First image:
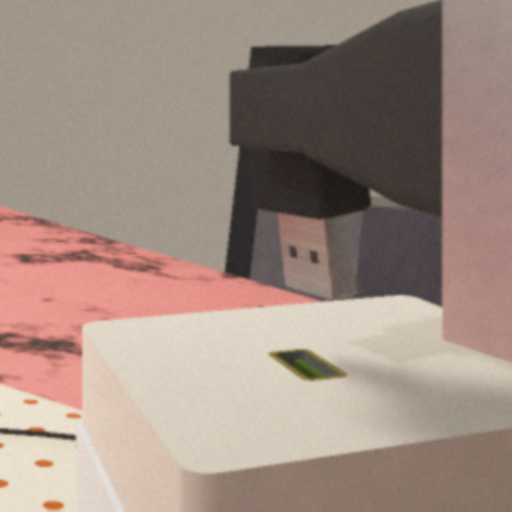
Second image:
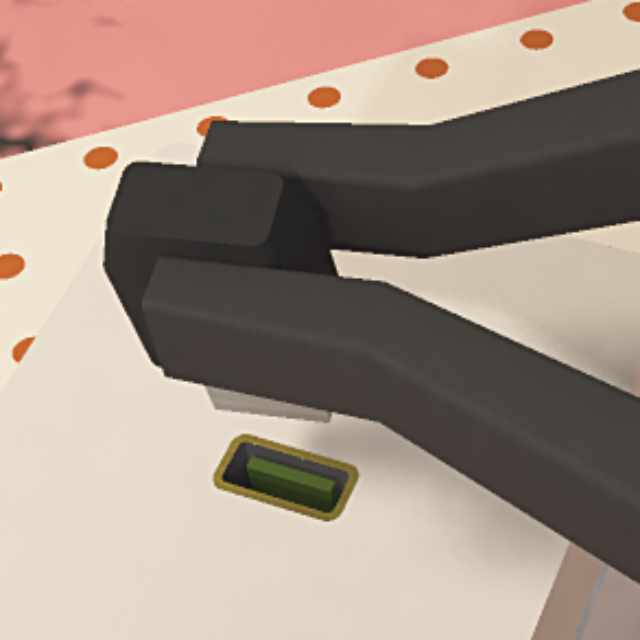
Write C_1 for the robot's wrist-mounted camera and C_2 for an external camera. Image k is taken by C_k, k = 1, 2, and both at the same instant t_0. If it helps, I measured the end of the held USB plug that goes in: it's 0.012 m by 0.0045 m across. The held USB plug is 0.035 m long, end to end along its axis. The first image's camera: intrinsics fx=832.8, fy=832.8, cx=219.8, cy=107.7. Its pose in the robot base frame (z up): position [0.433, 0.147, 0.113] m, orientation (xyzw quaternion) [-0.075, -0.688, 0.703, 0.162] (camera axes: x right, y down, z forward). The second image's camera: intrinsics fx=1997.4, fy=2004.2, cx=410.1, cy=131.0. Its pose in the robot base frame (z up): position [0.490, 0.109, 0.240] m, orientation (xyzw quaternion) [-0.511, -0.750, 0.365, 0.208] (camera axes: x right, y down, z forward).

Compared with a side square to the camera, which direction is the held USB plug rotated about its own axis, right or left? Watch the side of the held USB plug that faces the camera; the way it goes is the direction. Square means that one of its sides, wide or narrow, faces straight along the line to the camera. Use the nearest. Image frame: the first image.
right
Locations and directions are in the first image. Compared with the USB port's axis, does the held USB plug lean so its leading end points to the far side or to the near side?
far side
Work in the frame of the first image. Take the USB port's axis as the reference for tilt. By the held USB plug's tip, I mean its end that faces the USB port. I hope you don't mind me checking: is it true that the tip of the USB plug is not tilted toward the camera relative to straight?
Yes
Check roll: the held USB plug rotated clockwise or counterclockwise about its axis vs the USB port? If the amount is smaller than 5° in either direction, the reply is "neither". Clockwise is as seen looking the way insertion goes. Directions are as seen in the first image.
counterclockwise
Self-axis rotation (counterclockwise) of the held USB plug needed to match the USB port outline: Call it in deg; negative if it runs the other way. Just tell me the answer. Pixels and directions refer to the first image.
-10
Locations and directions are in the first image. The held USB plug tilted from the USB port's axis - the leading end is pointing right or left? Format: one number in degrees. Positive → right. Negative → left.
+6
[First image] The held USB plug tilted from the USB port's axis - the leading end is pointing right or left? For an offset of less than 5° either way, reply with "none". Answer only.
right
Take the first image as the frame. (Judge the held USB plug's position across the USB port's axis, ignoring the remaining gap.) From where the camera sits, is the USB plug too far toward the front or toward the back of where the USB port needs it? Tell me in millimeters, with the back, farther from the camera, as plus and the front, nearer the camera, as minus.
+1 mm
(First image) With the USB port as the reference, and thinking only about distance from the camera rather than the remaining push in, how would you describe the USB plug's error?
Further from the camera than the target
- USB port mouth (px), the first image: (306, 364)
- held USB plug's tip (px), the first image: (320, 289)
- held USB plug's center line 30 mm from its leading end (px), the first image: (297, 86)
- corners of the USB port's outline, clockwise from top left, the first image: (272, 353), (303, 350), (342, 375), (308, 379)
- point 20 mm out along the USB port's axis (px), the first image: (306, 226)
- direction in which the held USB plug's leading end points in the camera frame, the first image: [0.11, 0.99, 0.05]
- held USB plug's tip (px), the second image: (277, 397)
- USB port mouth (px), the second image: (285, 476)
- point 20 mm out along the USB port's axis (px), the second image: (252, 360)
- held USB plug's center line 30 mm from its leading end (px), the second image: (206, 231)
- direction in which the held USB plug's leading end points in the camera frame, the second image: [0.15, 0.58, 0.80]
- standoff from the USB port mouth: 11 mm
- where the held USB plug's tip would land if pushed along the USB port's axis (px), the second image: (293, 457)
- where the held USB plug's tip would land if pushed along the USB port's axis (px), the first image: (320, 361)
